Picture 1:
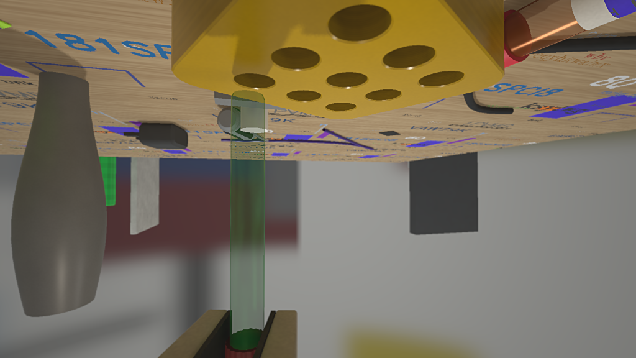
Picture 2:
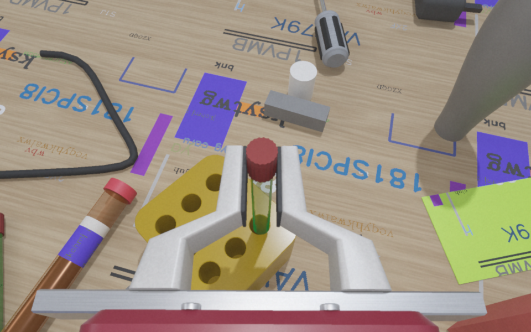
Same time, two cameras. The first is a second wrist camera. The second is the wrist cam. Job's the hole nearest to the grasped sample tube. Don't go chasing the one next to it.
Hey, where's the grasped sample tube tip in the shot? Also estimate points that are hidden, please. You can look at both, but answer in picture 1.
(248, 95)
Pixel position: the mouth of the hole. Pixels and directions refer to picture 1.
(254, 82)
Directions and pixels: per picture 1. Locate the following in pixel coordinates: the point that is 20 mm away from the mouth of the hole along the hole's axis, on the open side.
(254, 159)
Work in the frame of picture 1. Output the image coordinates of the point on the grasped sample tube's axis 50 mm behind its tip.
(247, 300)
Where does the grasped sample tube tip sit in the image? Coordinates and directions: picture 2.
(261, 227)
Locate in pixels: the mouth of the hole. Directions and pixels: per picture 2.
(259, 224)
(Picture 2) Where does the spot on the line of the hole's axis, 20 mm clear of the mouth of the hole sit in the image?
(259, 209)
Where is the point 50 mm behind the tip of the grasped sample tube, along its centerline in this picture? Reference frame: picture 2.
(261, 181)
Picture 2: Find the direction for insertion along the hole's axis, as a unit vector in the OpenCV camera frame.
[-0.01, 0.48, 0.88]
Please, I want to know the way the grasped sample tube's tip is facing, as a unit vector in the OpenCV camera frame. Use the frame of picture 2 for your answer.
[-0.01, 0.48, 0.88]
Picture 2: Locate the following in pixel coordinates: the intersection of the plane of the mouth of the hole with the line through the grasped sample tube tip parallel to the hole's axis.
(261, 230)
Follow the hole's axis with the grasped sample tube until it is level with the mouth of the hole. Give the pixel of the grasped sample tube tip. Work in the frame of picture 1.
(248, 77)
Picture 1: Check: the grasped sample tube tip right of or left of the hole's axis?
Left
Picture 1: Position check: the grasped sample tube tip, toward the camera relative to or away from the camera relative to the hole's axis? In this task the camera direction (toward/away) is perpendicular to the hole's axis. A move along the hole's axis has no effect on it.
Toward
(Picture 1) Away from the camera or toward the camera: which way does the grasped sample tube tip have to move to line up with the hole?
Away
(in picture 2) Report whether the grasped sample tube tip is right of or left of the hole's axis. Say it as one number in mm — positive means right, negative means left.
0.8
